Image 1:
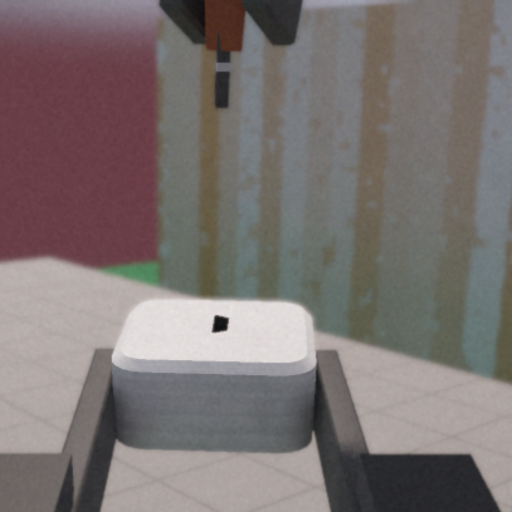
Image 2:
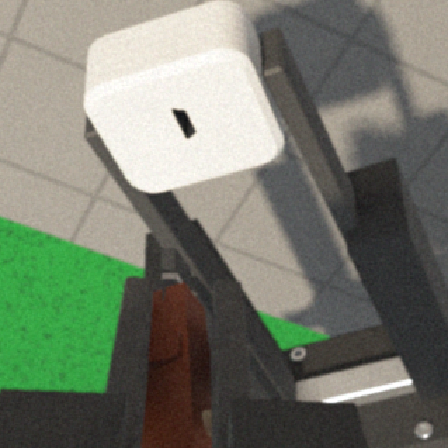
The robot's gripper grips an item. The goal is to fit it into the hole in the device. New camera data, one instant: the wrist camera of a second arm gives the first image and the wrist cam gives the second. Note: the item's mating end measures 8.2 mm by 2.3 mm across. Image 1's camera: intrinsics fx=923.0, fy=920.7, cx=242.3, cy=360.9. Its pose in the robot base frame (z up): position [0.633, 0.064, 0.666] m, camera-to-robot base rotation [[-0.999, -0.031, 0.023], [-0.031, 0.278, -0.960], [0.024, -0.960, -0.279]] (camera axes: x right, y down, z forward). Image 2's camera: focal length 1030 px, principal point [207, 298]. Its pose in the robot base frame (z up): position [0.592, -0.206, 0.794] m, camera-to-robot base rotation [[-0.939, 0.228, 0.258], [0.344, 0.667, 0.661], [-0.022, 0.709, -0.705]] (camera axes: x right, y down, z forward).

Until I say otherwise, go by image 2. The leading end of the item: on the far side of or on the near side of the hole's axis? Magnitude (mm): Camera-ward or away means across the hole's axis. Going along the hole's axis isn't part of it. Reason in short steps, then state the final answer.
Image 2: tip at [177, 259], hole at [184, 123]
Image 1: tip at [221, 105], hole at [220, 323]
Let g be the gap along the axis, d the offset away from image 2's camera, and s the offset to the right in image 2
s ≈ -1.5 mm
In image 2 it looks 23.2 mm out along the axis: 0.68 g + 0.73 d = 23.2
In image 1 it looks 36.2 mm out along the axis: 0.93 g - 0.34 d - 0.15 s = 36.2
Solving: g = 37.5 mm, d = -3.2 mm
Answer: Near side, 3.2 mm
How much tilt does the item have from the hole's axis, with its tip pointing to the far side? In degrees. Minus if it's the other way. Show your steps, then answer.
If it were straight, the item would be seen about 50° from end-on
It's seen about 49° from end-on
Its rear end leans 50 - 49 = 1° to the near side, so its tip points to the far side
Answer: 1
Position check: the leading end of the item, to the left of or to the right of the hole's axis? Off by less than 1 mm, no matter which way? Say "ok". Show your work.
Tip at [177, 259], hole at [184, 123]
Gap along the axis ≈ 37.6 mm
Pushed straight in, it lands at [177, 110]
Its miss has a component of 7.7 px left
Scale that way ≈ 5.09 px/mm
Offset = 7.7 / 5.09 = 1.5 mm
Answer: Left
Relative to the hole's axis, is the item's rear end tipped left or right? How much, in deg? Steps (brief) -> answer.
Tip at [177, 259]
30 mm back along its center line: [182, 406]
If it were straight, that would be at [177, 409]
The difference has a component of 4.5 px right
At about 6.46 px/mm, that's 4.5 / 6.46 = 0.7 mm
Its rear end leans asin(0.7 / 30) = 1° that way, so its tip points left
Answer: Right, 1°
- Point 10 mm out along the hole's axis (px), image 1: [221, 270]
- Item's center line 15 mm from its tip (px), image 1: [224, 9]
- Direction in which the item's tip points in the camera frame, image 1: [-0.05, 0.92, 0.39]
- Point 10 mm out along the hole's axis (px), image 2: [185, 159]
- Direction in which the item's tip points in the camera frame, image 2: [-0.04, -0.78, 0.63]
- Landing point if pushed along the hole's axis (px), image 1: [220, 316]
